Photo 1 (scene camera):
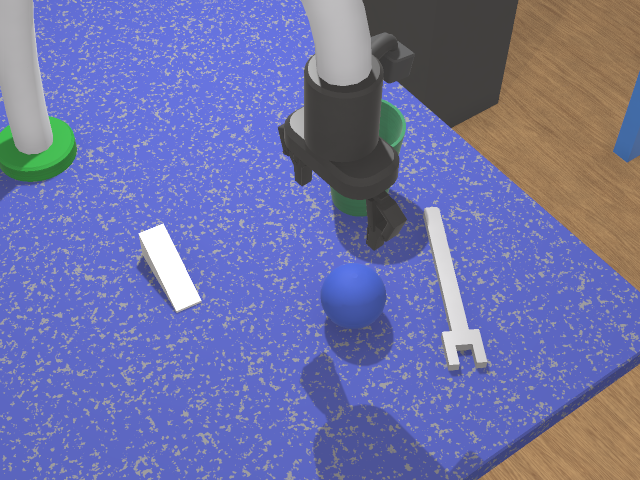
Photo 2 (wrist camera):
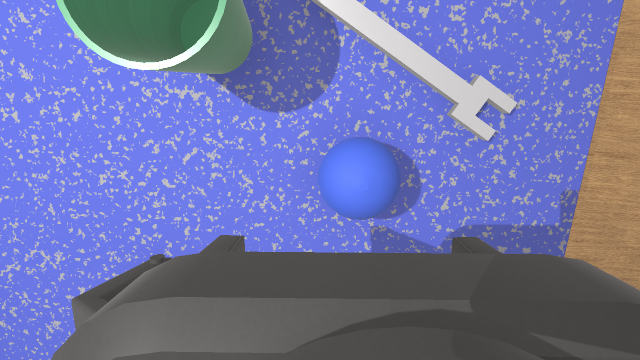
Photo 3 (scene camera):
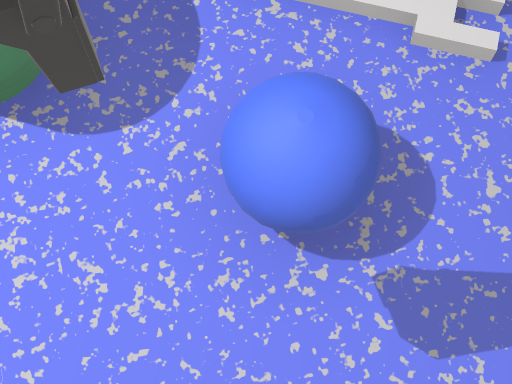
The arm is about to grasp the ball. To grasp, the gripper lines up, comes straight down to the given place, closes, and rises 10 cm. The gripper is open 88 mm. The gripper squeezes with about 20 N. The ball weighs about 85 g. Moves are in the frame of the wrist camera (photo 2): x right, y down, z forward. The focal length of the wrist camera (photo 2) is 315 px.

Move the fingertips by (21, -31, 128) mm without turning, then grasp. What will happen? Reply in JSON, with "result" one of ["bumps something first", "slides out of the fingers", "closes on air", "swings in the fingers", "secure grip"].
{"result": "secure grip"}
